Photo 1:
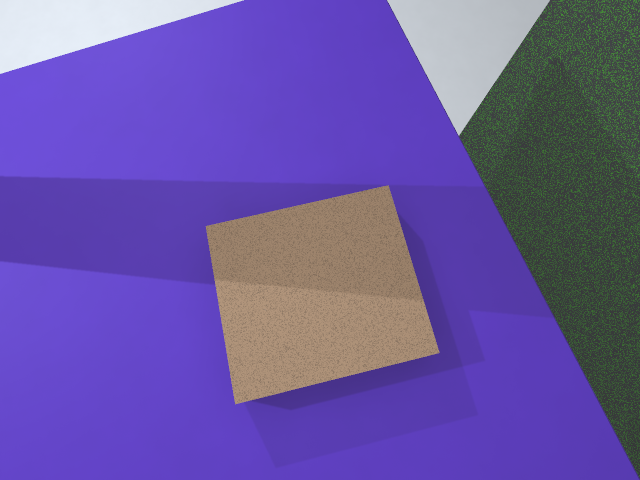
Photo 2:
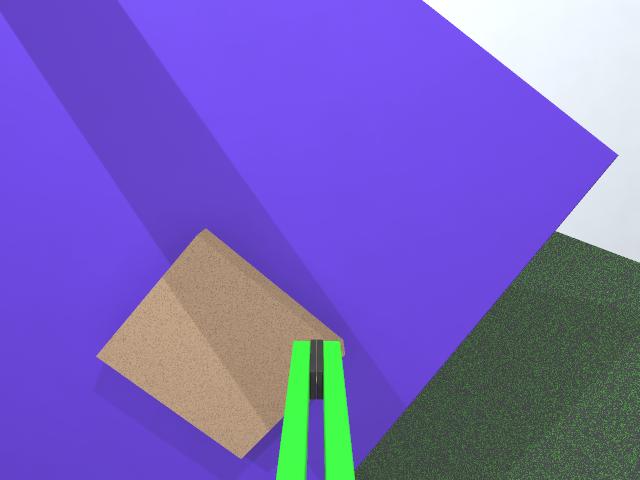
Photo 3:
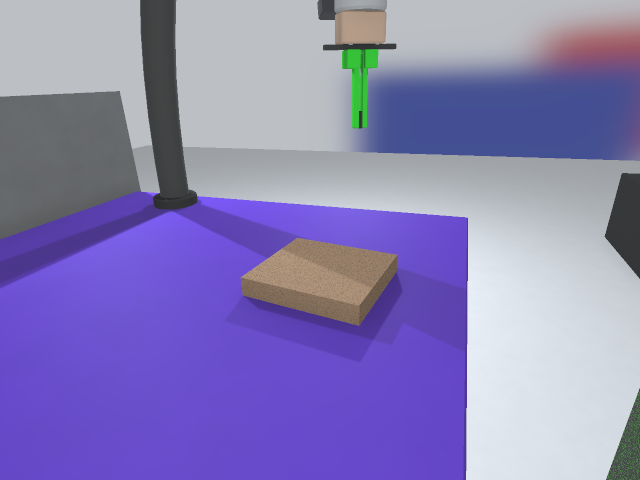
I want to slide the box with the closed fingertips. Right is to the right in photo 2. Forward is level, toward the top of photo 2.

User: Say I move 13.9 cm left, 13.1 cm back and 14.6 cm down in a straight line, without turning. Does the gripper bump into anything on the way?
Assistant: No
